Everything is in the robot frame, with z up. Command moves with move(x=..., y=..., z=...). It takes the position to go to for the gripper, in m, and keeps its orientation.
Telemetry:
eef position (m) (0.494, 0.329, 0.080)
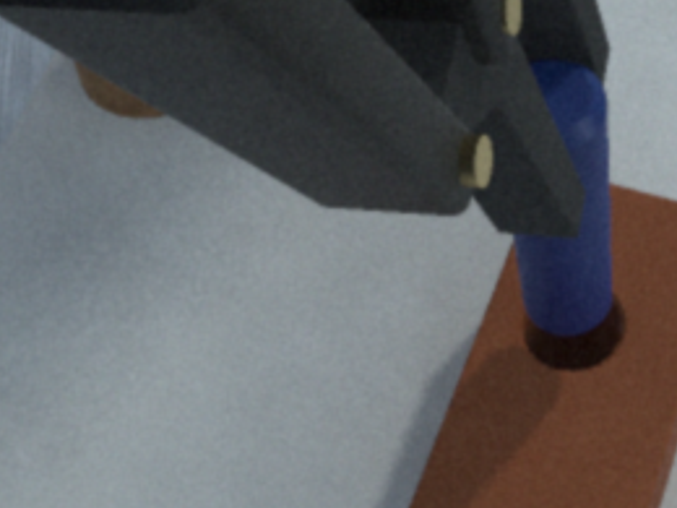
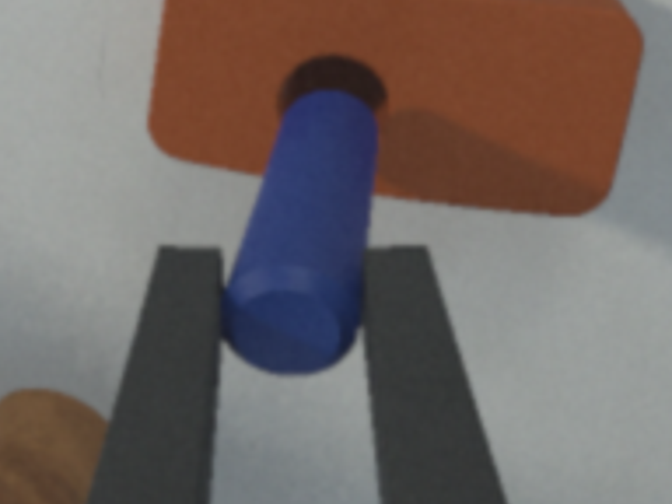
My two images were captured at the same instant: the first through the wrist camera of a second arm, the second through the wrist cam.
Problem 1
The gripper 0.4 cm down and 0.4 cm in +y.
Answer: move(x=0.494, y=0.333, z=0.076)
